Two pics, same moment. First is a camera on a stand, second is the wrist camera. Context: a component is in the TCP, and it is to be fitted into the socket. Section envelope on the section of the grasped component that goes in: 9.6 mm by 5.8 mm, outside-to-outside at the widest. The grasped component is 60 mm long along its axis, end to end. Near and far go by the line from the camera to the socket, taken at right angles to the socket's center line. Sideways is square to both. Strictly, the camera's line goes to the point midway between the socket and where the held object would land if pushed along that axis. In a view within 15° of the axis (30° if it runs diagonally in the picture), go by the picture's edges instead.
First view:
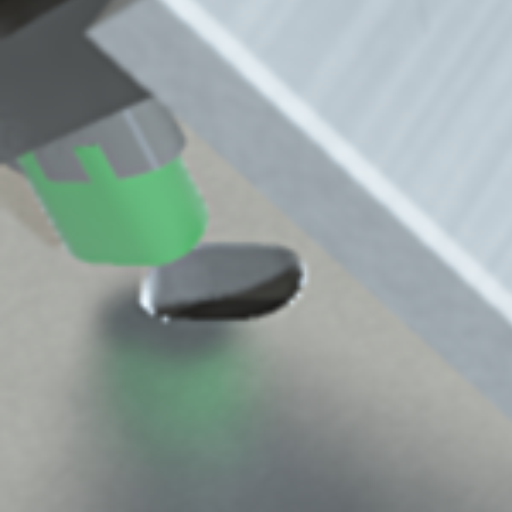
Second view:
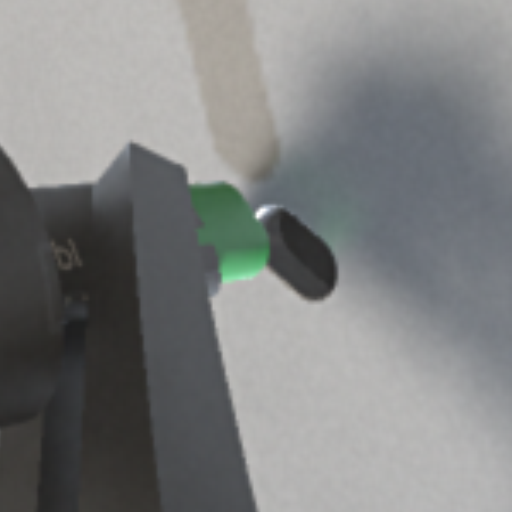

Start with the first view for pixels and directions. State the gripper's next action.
Tilt the component's rear end 8.1° right and 3.9° closer to the camera, pivoting on its leading end. Roll it 10.7° counterclockwise, as seen from its rear end. Move the component 3.8 mm right and 2.3 mm closer to the camera. Then push it straight in.
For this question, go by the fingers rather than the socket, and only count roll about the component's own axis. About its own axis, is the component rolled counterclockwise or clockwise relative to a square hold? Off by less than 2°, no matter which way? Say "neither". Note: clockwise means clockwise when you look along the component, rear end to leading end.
counterclockwise
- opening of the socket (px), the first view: (222, 281)
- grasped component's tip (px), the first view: (139, 232)
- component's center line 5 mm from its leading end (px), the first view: (107, 175)
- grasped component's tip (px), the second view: (237, 228)
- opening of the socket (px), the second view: (293, 253)
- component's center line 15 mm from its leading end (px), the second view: (121, 242)
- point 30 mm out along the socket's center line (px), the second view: (86, 329)
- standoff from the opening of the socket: 4.0 mm
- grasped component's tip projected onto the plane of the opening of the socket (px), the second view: (260, 220)
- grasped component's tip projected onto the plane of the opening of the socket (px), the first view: (153, 276)
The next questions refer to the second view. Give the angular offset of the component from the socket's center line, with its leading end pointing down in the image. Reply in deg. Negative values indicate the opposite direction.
7.0
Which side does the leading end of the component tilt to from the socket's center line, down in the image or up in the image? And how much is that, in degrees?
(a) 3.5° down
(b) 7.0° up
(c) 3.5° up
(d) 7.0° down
d
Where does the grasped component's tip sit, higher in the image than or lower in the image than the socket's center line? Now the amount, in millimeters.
3.7 mm higher
